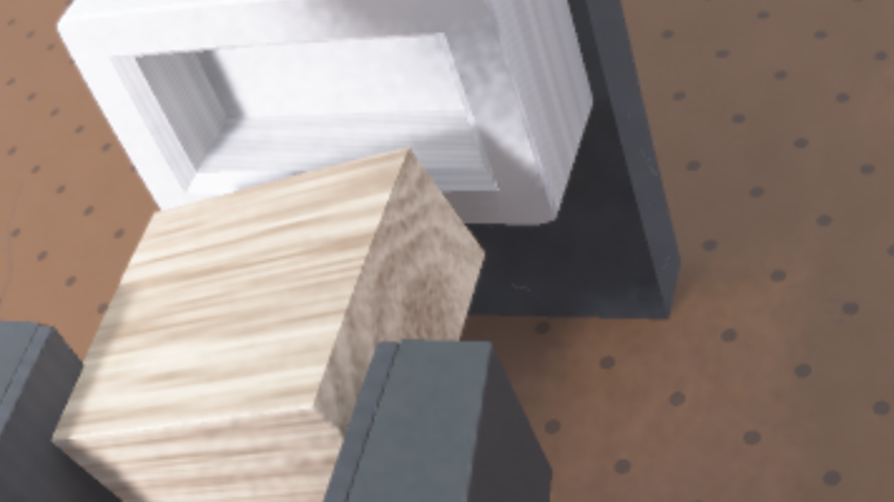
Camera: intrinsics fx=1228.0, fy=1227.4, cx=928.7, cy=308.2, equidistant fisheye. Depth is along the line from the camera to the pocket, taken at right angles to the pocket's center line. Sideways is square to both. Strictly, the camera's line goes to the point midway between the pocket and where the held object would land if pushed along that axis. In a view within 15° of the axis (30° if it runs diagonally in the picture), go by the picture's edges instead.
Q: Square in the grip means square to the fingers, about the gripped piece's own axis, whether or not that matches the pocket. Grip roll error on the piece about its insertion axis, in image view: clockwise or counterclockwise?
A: counterclockwise

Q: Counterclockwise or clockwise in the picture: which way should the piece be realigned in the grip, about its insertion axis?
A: clockwise

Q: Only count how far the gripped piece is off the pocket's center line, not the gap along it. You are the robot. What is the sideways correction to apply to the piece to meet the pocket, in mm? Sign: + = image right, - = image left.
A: -6 mm

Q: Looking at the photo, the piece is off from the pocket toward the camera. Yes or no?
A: No

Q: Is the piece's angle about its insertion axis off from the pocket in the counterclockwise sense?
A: Yes.

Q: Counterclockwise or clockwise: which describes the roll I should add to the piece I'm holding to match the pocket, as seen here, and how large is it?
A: Clockwise, 13°.
